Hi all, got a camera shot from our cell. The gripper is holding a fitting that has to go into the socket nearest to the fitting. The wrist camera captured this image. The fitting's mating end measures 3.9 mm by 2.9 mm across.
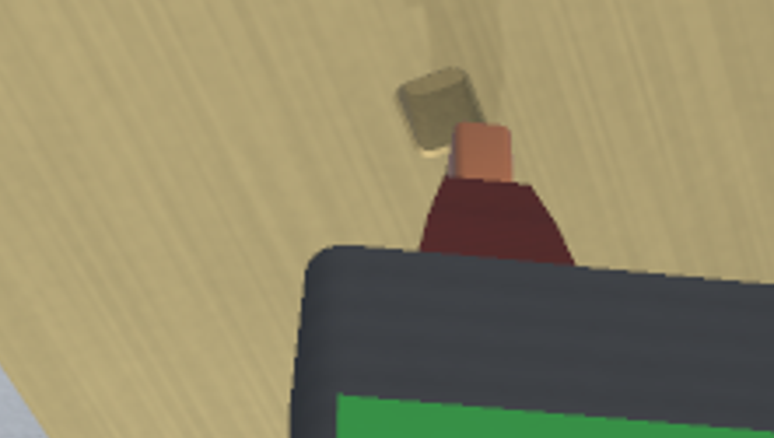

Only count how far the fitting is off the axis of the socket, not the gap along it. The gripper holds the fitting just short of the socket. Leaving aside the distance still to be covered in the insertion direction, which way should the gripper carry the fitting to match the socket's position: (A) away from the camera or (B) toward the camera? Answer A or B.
B

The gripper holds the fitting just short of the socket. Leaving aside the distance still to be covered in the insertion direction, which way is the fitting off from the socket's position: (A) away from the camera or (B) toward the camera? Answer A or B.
A

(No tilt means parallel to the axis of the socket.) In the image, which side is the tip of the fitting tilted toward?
Right

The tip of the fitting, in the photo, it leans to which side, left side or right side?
right

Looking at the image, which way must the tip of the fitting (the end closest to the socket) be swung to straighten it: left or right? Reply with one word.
left

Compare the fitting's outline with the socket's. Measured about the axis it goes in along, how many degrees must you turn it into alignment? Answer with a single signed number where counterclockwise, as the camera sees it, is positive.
+25 degrees

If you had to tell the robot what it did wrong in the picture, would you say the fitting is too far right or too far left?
I'd say it's too far right.
